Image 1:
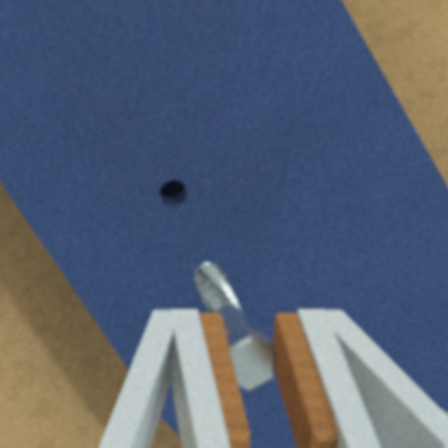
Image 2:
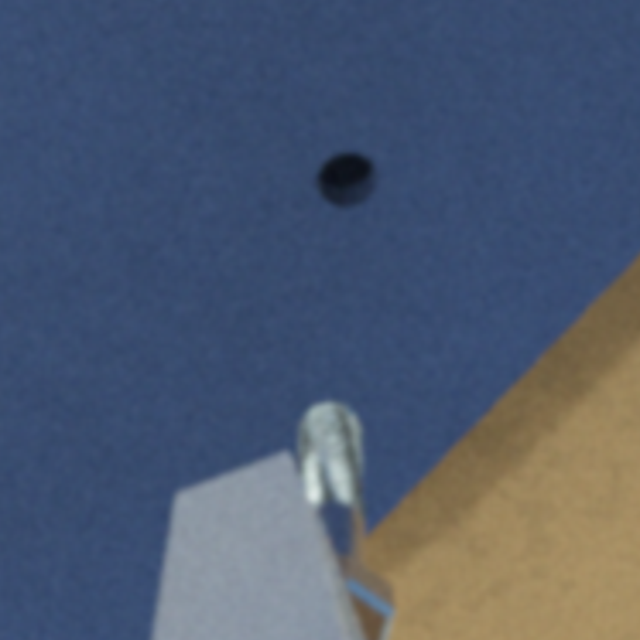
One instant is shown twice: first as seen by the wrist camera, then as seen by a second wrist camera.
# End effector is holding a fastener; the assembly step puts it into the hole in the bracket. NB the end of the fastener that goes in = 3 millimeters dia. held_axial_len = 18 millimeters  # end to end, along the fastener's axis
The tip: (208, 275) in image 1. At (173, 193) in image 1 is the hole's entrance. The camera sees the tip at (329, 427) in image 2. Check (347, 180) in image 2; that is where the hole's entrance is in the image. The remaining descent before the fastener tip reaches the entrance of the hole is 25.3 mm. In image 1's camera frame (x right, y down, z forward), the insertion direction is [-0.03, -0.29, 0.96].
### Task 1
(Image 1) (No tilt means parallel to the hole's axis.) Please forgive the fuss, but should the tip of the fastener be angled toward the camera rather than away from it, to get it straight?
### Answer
Yes
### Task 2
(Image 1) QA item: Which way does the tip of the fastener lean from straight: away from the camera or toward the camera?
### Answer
The tip leans 2° away from the camera.
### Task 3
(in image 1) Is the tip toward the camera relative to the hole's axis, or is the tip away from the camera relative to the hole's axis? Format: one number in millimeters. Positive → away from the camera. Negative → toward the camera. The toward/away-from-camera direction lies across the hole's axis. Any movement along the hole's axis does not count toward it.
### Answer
-3
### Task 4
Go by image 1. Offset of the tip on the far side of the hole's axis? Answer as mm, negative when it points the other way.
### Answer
-3
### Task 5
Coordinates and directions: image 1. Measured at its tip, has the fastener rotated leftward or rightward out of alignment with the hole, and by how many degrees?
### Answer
Leftward, 2°
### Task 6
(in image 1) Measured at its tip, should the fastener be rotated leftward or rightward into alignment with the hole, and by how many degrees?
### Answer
Rightward, 2°
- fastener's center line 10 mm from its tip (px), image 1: (230, 323)
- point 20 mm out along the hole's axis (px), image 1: (201, 275)
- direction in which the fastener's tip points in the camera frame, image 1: [-0.06, -0.25, 0.97]
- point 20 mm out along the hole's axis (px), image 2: (375, 351)
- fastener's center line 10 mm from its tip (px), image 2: (332, 536)
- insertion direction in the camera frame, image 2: [0.08, -0.59, 0.80]
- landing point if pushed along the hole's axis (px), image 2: (300, 201)
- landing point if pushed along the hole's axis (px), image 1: (172, 171)
